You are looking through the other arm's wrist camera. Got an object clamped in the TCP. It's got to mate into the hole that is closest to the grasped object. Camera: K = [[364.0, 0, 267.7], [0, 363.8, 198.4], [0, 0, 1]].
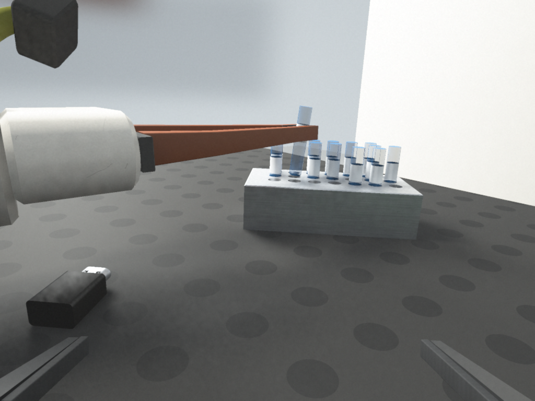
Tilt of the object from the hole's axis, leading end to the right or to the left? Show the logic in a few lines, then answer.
Leading end at [294, 174]
30 mm back along its center line: [301, 133]
If it were straight, that would be at [297, 133]
The difference has a component of 4.1 px to the right
At about 1.42 px/mm, that's 4.1 / 1.42 = 2.9 mm
Its tail end leans asin(2.9 / 30) = 6° that way, so its leading end points to the left
So: left
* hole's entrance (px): [294, 180]
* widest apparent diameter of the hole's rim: 13 px
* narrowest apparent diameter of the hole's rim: 3 px
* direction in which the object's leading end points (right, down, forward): [-0.14, 0.95, 0.28]
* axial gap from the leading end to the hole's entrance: 4.6 mm
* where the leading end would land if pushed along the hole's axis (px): [294, 180]
